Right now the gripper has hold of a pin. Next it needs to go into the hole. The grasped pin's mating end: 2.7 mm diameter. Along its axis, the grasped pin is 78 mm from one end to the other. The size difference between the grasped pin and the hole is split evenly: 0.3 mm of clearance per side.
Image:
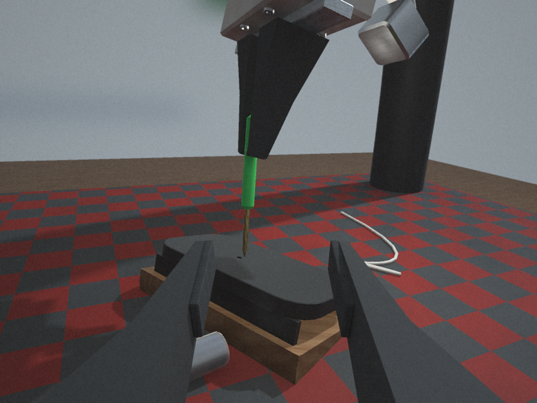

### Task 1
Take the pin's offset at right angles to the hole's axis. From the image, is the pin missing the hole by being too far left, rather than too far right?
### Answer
No

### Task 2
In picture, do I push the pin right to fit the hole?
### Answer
No

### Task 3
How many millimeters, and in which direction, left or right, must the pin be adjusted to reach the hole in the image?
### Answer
2.8 mm, left

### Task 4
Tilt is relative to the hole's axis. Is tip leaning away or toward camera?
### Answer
toward

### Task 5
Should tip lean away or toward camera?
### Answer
away

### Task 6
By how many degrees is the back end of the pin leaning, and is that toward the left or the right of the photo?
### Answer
6°, toward the left.

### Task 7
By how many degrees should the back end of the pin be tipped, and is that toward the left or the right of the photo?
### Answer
6°, toward the right.

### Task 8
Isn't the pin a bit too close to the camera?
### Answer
Yes

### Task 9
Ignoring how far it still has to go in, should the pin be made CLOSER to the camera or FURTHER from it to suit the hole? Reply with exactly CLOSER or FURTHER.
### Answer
FURTHER
